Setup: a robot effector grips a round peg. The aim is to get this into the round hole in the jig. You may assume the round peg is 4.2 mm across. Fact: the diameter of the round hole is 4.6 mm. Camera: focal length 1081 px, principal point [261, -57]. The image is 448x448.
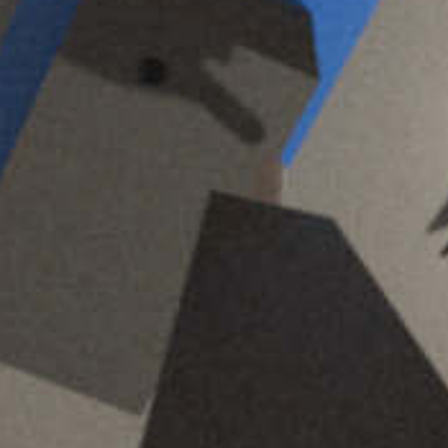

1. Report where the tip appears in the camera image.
[271, 170]
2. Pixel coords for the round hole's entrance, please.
[151, 72]
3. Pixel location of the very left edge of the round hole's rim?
[134, 71]
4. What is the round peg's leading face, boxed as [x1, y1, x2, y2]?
[255, 156, 286, 183]
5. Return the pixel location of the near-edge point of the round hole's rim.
[152, 57]
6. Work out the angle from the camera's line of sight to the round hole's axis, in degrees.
24
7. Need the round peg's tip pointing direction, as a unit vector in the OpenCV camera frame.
[0.06, -0.30, 0.95]
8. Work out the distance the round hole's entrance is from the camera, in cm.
15.1 cm
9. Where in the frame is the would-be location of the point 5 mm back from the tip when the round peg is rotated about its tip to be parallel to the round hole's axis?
[271, 189]
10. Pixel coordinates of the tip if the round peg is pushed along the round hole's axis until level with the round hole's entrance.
[270, 152]
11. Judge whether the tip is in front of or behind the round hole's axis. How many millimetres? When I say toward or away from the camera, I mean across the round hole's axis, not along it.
10.5 mm behind
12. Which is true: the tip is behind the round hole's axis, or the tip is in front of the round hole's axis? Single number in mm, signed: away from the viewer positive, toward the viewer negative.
10.5
